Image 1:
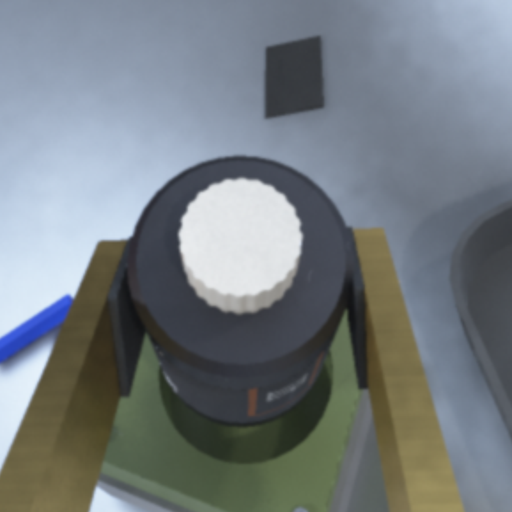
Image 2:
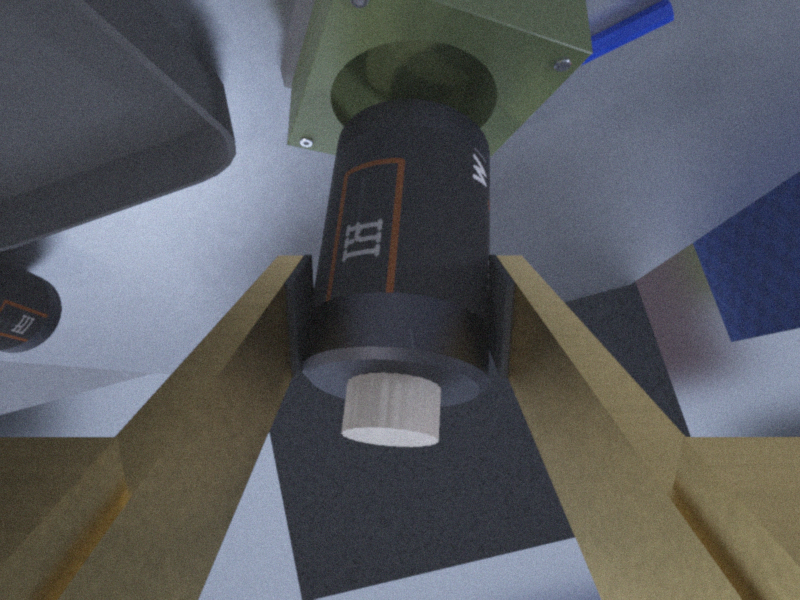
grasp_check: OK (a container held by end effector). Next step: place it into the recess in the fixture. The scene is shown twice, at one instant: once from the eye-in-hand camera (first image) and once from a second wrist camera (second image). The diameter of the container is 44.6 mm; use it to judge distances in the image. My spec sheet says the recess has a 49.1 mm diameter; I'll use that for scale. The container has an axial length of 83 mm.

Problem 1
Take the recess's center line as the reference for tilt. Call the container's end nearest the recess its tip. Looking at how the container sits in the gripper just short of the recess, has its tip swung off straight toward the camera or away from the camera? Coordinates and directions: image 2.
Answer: Its tip has swung 7.1° away from the camera.

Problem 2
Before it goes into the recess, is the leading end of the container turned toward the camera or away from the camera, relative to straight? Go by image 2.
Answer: away

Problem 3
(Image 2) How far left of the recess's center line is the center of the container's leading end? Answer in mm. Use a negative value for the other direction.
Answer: 0

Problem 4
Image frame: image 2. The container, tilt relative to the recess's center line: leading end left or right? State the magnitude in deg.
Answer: Right, 4.0 degrees

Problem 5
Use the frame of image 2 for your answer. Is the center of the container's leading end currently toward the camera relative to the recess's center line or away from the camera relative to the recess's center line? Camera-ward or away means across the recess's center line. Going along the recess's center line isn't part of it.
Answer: Away

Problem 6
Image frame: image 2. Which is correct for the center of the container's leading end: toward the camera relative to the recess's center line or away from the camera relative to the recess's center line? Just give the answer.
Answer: Away
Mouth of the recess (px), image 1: [245, 370]
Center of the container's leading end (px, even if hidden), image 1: [241, 339]
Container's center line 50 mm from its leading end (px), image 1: [240, 287]
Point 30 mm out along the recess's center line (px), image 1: [236, 331]
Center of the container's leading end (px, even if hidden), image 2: [413, 151]
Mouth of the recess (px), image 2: [413, 103]
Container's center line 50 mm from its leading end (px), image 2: [400, 305]
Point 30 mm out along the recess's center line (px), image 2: [414, 193]
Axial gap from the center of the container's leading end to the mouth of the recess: 14 mm
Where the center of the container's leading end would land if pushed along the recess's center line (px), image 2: [413, 111]
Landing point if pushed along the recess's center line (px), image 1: [244, 356]
